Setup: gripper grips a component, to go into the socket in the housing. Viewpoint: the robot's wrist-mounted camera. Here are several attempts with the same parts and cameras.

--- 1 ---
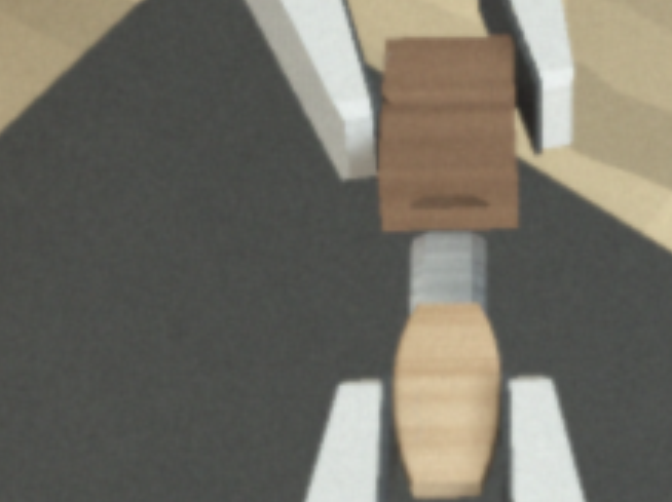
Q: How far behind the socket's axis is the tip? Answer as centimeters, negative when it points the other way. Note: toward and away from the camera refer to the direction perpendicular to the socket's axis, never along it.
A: 0.0
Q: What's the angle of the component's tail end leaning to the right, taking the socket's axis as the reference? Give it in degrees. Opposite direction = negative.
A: 0
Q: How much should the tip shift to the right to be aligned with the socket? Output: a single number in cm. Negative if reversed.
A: 0.0
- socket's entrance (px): (448, 202)
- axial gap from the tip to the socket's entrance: 0.5 cm

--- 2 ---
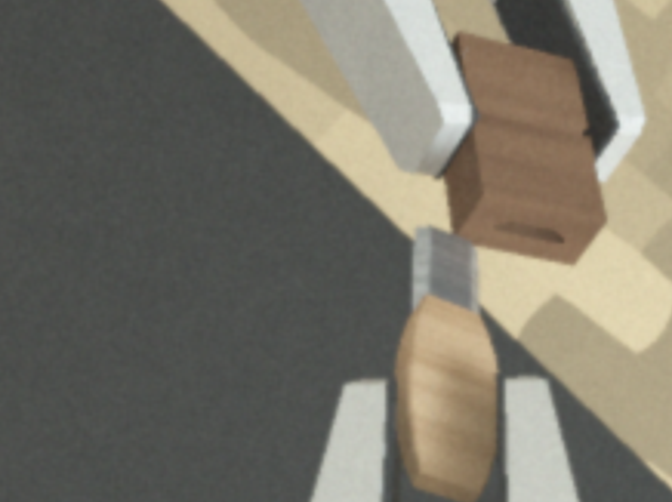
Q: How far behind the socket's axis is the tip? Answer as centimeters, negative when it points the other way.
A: -0.2
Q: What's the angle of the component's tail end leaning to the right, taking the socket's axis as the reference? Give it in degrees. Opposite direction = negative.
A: -5
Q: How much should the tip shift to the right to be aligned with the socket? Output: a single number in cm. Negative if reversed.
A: 0.8
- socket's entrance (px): (530, 231)
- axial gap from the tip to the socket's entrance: 0.1 cm

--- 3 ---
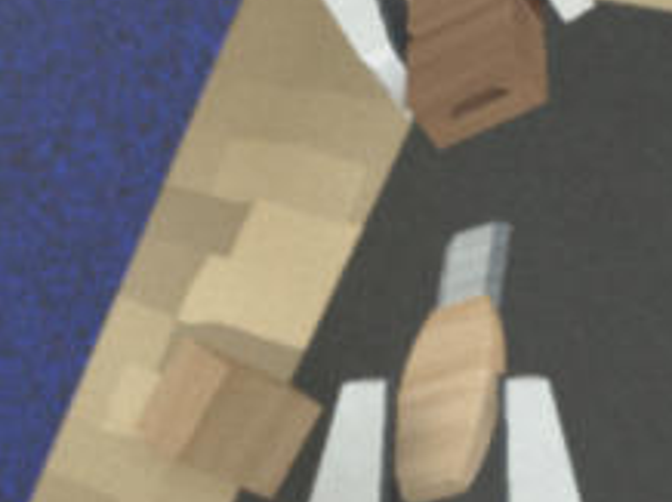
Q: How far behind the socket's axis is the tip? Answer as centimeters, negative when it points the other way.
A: -0.3
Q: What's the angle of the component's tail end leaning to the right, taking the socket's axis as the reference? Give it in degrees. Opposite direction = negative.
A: -7
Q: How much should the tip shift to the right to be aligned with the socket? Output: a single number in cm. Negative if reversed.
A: 0.0
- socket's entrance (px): (476, 102)
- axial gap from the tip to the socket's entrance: 2.3 cm

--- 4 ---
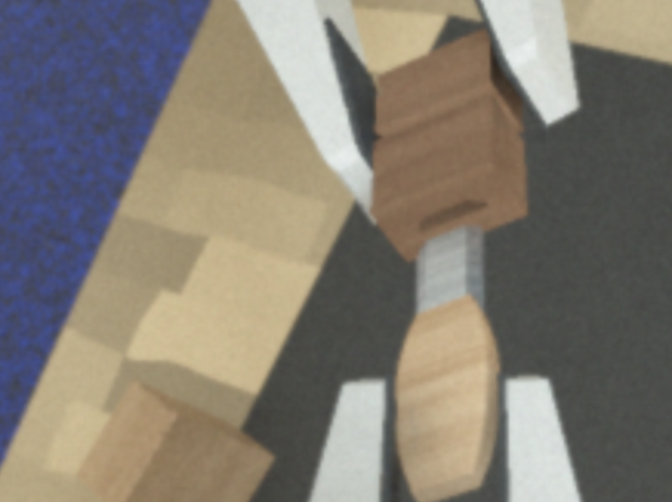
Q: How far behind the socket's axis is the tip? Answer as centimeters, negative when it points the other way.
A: 0.0
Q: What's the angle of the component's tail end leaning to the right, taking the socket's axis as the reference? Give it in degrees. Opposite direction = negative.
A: 0
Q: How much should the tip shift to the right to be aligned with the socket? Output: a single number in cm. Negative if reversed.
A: 0.0
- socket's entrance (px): (448, 214)
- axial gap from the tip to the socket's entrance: 0.3 cm

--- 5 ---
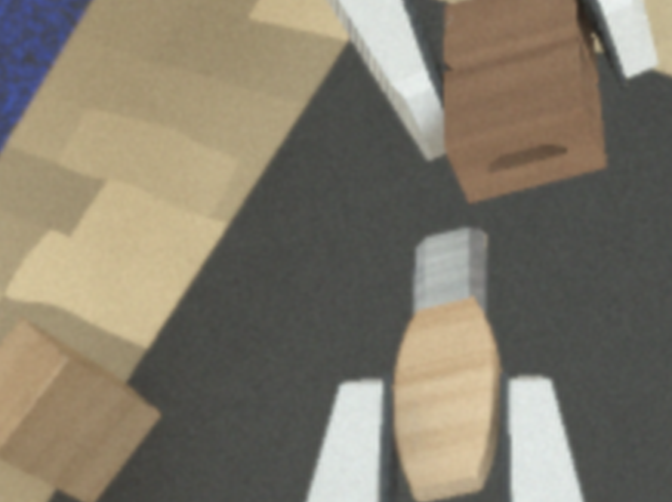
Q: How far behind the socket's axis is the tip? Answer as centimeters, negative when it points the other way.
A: 1.0
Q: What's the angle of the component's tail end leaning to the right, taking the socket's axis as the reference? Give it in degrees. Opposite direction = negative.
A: 0
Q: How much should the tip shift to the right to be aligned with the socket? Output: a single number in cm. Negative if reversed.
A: 0.7
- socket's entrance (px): (525, 157)
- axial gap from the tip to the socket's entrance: 0.0 cm

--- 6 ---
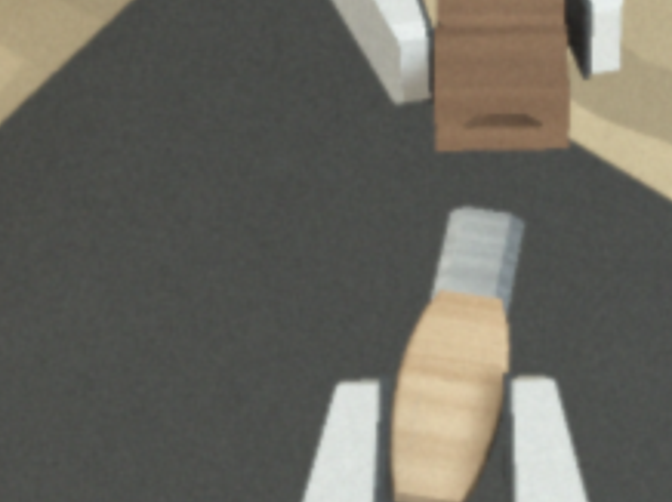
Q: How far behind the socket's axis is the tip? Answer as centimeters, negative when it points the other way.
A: 0.0
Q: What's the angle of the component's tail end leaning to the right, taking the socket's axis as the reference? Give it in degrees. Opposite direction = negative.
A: -10
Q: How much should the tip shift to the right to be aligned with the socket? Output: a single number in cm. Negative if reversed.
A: 0.2
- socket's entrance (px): (502, 121)
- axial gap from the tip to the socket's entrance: 1.4 cm

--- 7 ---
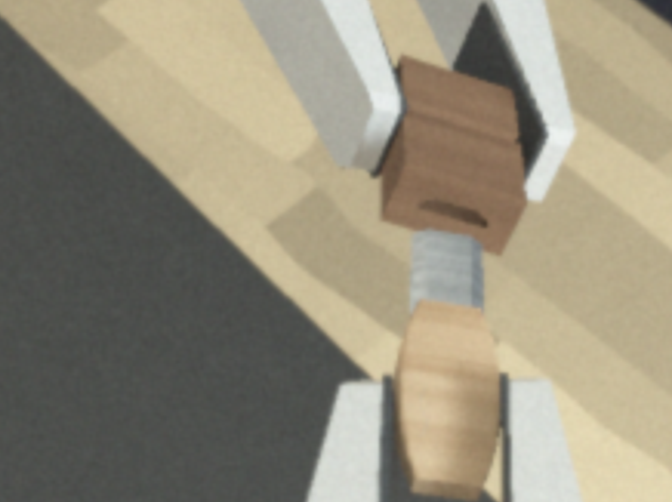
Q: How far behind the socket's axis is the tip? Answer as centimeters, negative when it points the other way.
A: -0.5
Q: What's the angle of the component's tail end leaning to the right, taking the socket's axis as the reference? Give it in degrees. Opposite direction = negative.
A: -3
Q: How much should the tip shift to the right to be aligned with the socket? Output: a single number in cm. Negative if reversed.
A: 0.1
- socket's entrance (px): (454, 211)
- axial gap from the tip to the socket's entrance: 1.1 cm

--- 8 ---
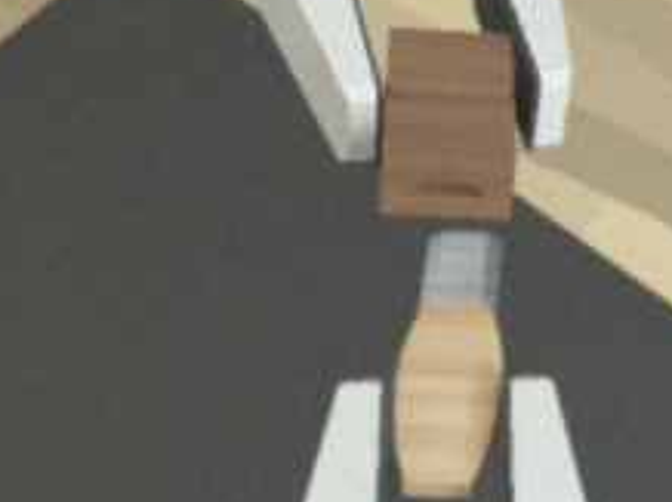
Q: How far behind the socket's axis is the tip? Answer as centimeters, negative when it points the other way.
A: -0.3
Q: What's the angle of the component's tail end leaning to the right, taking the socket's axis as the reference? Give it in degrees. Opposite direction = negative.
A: -4
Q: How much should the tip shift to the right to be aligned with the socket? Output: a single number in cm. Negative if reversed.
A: -0.2
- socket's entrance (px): (447, 189)
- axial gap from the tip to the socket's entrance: 1.0 cm
